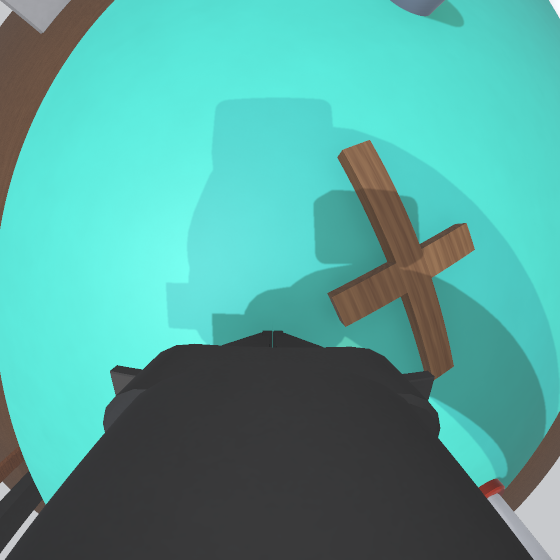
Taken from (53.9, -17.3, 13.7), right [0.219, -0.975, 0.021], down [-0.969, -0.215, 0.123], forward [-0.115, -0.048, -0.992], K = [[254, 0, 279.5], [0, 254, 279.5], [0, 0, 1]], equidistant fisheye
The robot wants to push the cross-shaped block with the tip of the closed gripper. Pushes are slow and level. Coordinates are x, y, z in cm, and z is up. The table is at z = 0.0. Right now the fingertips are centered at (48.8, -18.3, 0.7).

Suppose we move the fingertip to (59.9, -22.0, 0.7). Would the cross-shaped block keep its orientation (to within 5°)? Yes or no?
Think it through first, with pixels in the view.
The push goes from (272, 345) to (381, 164).
In the view, it goes mostly up.
The center of mass is at (409, 269).
The push's line passes left of the center of mass.
Pushing up, left of the center of mass, turns it clockwise.
Answer: No
